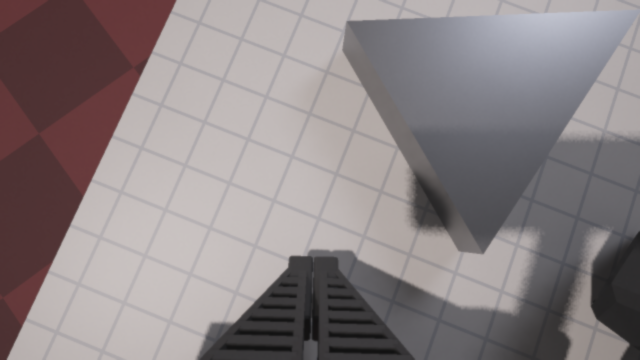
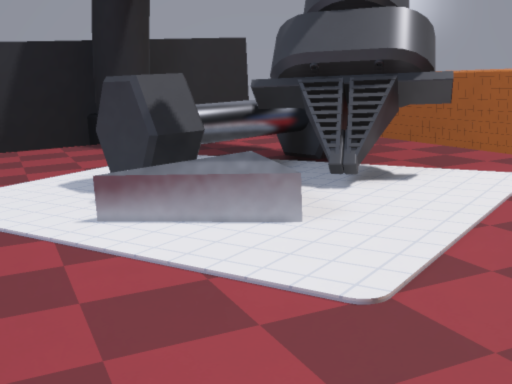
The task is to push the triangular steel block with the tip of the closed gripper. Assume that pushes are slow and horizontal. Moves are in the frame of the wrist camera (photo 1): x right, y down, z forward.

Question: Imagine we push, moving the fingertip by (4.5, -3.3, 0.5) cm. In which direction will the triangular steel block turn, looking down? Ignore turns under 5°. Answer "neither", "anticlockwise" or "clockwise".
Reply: anticlockwise

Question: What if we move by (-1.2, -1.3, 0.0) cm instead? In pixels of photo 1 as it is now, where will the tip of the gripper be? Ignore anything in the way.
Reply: (271, 225)
